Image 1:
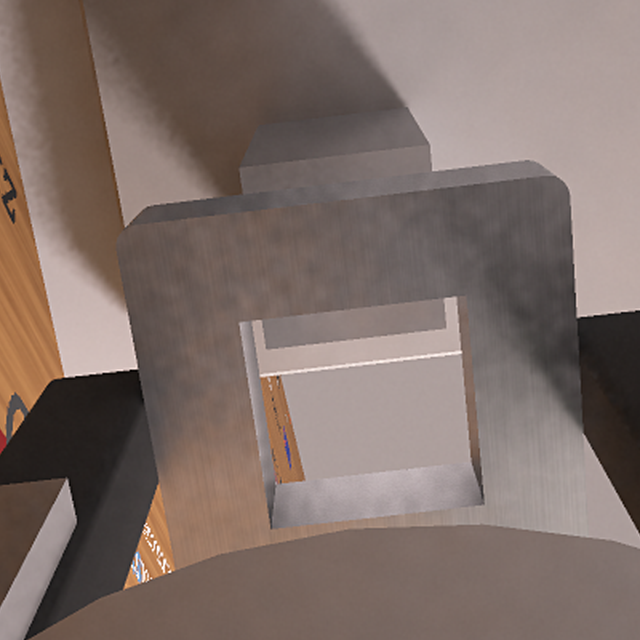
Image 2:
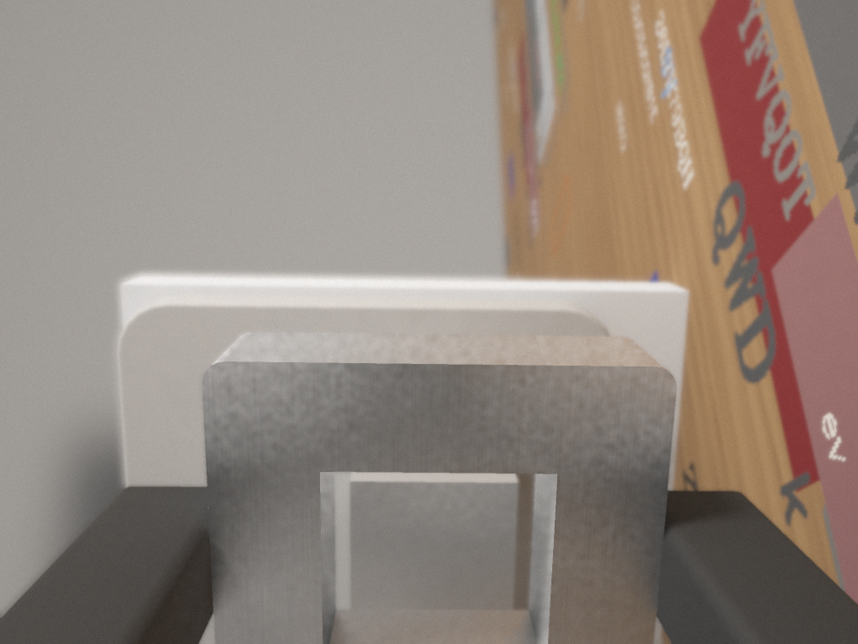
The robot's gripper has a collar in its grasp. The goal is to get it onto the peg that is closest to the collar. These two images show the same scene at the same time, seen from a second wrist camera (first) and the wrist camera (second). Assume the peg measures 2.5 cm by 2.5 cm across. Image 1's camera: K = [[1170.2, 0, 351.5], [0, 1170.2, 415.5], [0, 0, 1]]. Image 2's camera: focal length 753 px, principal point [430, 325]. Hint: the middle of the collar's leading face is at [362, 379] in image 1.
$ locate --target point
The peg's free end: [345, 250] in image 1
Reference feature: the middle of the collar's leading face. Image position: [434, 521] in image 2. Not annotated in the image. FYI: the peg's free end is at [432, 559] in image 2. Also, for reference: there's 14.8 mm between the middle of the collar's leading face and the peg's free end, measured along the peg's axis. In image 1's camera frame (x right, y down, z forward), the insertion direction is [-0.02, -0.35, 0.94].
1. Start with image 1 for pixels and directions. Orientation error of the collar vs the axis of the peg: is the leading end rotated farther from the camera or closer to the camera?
farther
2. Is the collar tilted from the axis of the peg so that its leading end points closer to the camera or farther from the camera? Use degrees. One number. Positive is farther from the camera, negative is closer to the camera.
2
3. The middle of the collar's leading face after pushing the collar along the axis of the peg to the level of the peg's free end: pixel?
[359, 344]
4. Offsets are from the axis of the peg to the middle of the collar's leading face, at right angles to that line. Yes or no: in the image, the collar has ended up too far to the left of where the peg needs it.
No
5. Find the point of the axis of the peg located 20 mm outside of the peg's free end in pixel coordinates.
[347, 287]
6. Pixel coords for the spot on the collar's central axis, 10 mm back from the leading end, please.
[364, 405]
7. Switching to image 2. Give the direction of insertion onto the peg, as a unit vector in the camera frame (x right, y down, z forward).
[-0.02, -0.19, 0.98]
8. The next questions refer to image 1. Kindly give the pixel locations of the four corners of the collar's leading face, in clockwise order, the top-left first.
[132, 207], [546, 157], [569, 535], [198, 577]
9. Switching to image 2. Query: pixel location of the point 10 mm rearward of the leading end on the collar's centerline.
[436, 561]
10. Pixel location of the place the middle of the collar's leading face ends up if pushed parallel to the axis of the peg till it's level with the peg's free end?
[432, 476]
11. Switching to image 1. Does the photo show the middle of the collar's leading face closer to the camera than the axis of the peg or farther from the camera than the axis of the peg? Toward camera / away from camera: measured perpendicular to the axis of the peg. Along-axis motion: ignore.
farther
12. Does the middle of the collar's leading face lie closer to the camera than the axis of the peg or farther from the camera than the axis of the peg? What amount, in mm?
farther, 13.3 mm
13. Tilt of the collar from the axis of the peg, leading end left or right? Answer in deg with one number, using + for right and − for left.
0
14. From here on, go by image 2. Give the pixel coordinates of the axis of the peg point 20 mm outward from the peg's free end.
[436, 639]
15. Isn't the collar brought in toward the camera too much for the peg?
Yes
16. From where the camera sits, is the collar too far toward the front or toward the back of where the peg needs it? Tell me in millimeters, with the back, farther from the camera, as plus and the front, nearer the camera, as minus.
-13.4 mm
